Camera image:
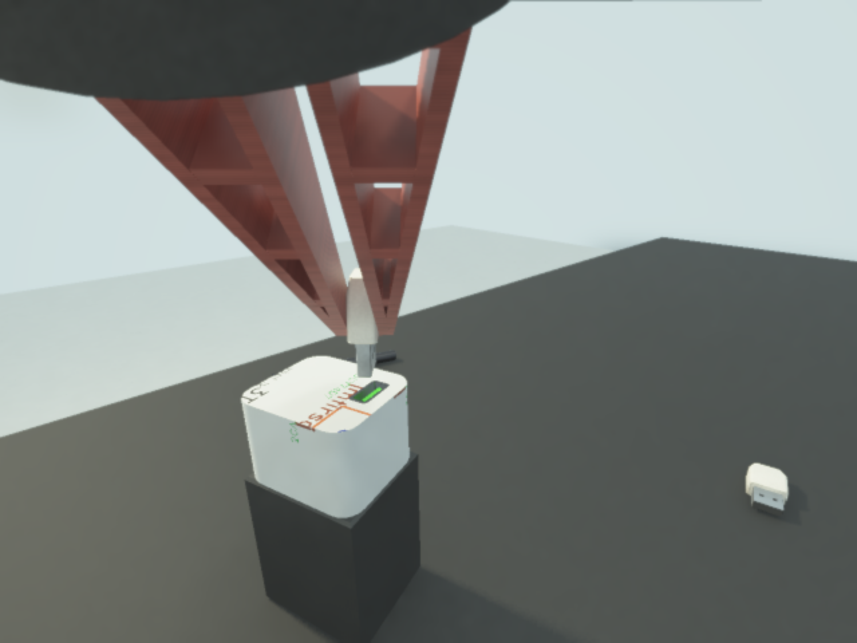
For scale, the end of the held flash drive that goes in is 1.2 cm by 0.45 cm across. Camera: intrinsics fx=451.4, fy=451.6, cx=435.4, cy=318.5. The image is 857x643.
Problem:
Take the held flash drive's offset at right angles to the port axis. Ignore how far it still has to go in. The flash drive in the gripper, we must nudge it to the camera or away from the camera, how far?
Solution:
Away from the camera, 3 mm.
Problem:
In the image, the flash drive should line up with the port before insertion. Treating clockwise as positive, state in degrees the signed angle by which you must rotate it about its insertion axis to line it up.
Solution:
+29°
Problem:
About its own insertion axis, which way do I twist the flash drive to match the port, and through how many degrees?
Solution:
Clockwise, through 29 degrees.
